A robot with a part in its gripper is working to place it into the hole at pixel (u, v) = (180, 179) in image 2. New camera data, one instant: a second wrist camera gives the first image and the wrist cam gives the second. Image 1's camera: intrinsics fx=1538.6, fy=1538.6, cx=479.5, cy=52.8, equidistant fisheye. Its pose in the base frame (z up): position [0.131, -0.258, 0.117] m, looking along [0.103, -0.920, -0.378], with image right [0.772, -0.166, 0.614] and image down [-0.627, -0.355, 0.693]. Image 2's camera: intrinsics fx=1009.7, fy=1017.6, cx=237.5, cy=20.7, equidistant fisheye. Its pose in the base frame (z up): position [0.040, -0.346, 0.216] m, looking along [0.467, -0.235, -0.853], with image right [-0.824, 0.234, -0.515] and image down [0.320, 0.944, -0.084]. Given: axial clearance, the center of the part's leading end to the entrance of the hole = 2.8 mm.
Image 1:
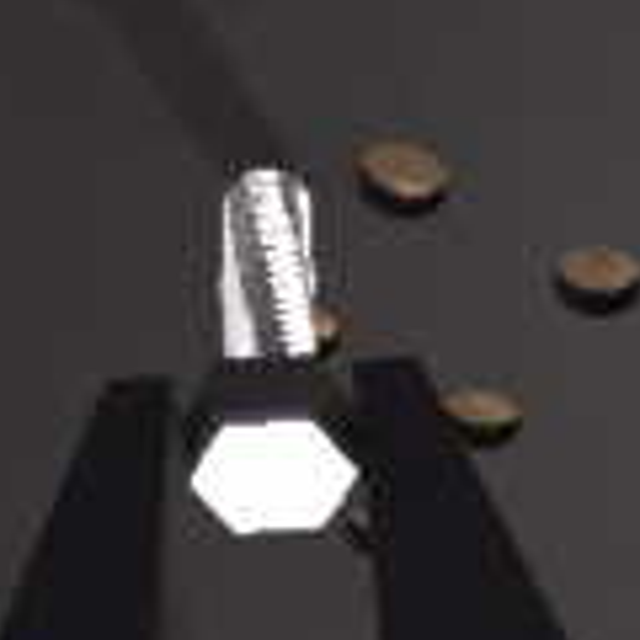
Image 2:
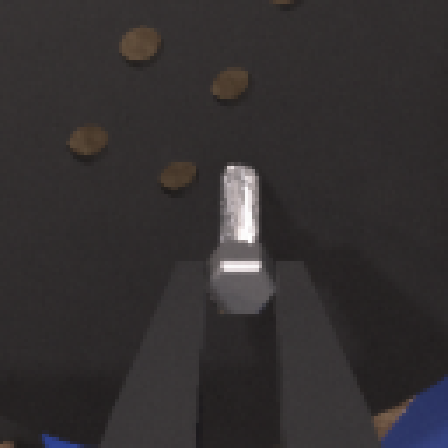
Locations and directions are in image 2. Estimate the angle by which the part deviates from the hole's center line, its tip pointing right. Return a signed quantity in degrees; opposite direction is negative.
14.3
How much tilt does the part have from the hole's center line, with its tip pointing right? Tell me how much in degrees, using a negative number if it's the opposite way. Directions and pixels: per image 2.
14.3
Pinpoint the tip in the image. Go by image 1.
(265, 201)
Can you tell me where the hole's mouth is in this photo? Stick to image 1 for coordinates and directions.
(401, 182)
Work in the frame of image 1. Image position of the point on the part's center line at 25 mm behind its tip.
(271, 438)
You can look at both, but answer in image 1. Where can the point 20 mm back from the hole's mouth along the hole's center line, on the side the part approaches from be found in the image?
(351, 374)
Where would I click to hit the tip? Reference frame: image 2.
(240, 179)
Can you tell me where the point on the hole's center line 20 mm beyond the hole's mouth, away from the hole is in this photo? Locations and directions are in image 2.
(206, 246)
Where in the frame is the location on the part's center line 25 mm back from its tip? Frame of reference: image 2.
(240, 276)
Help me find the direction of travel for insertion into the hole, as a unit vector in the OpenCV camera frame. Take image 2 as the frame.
[-0.24, -0.36, 0.90]
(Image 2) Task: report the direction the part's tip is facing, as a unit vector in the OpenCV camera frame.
[0.00, -0.42, 0.91]
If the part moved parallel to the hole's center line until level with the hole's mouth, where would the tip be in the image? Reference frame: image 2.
(236, 170)
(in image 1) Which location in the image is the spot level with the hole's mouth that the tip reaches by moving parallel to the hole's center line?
(273, 178)
